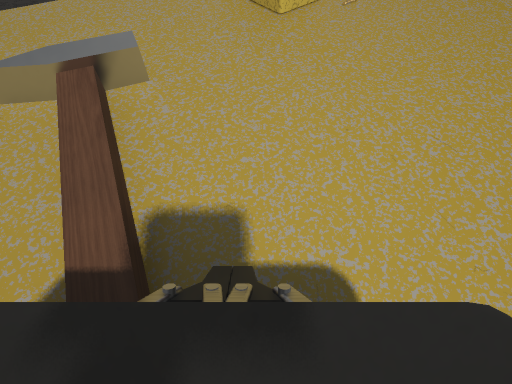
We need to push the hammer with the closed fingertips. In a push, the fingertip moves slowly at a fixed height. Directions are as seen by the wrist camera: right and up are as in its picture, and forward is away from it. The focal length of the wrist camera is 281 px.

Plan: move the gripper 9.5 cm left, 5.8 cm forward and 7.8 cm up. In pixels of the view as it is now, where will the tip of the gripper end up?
(94, 129)

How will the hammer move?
It slides, and turns clockwise by about 20° (seen from above).

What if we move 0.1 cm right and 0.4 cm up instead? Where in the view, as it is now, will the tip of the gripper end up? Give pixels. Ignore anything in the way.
(235, 268)

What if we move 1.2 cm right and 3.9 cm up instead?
(260, 188)

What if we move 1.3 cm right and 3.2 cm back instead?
(265, 305)
